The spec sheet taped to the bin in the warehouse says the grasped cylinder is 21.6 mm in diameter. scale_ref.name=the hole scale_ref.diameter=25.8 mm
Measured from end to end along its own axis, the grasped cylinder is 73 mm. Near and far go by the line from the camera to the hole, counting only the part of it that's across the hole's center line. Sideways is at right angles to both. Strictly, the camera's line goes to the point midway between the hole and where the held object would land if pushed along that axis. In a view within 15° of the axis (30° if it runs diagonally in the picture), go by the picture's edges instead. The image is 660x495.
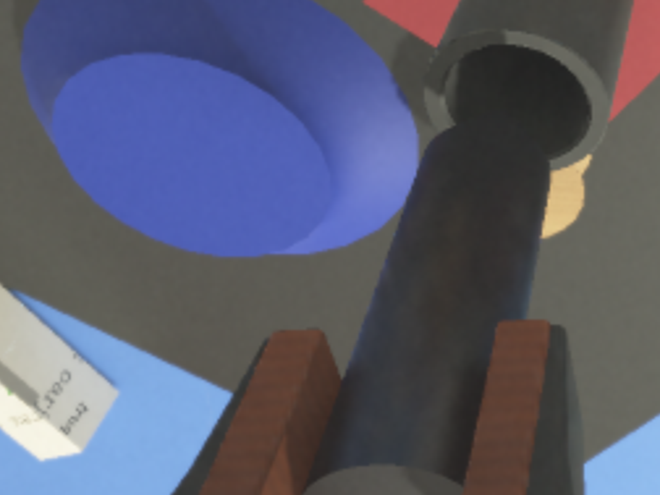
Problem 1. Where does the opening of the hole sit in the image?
(515, 106)
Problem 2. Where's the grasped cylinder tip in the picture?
(499, 124)
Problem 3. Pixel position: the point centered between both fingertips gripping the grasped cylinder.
(430, 387)
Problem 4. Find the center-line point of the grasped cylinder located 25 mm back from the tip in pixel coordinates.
(473, 223)
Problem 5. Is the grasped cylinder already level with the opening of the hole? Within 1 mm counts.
Yes
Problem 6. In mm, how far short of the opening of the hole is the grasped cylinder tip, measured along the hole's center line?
0.4 mm
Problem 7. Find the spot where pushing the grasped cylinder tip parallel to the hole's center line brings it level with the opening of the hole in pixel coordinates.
(500, 123)
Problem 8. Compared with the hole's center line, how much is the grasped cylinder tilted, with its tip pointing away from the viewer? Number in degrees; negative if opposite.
3
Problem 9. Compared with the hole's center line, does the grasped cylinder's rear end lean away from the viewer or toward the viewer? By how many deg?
3 deg toward
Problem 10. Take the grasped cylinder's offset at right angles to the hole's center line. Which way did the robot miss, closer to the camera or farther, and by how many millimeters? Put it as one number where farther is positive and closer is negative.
+5.0 mm
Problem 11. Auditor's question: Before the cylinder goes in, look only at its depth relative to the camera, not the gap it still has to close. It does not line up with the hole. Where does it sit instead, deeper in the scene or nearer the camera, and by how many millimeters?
Deeper in the scene, 5.0 mm
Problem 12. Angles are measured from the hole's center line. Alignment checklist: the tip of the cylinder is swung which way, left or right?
left
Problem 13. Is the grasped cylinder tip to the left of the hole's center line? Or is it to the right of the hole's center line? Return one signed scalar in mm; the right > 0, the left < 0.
-1.6
